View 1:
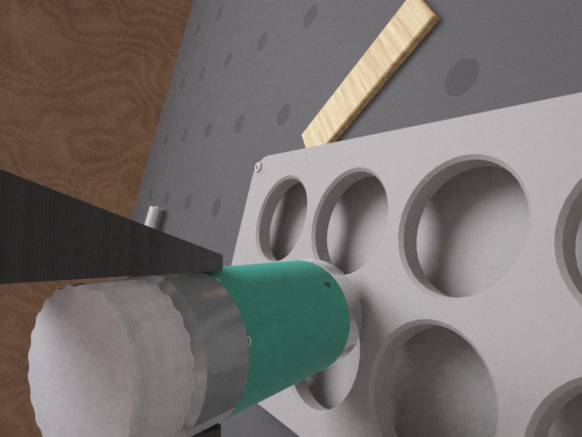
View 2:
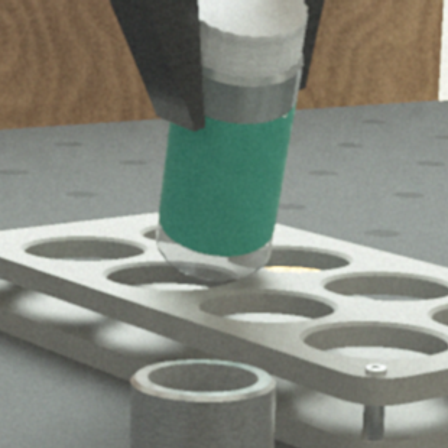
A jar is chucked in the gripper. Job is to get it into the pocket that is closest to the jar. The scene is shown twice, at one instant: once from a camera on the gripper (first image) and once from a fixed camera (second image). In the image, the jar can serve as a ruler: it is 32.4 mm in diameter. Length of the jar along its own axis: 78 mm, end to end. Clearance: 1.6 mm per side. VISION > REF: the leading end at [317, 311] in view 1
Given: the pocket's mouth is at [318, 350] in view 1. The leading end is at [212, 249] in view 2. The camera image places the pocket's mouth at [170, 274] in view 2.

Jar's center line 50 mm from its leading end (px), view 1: [200, 343]
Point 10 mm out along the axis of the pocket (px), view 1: [293, 347]
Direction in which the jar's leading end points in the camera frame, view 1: [0.56, 0.03, 0.83]
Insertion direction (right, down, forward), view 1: [0.81, 0.25, 0.53]
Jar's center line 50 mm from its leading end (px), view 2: [234, 98]
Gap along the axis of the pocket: 6.3 mm
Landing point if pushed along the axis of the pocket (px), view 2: [212, 271]
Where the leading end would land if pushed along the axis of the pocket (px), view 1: [332, 313]

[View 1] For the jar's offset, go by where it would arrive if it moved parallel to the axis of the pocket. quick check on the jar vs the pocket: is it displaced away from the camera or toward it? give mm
toward the camera, 4.8 mm

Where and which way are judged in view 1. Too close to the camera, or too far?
Too close.

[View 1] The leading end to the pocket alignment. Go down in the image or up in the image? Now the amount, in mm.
Down, 11.8 mm

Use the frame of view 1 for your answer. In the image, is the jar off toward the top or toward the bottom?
Top

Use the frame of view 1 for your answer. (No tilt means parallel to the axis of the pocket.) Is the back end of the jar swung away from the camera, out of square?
No

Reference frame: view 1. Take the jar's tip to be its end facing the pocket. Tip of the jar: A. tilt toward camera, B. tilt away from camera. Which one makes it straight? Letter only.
A

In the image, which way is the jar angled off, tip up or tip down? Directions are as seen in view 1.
Tip up

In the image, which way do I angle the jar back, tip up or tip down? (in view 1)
Tip down

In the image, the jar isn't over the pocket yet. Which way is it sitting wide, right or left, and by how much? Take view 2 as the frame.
Right, 11.7 mm

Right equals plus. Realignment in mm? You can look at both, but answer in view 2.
-11.7 mm
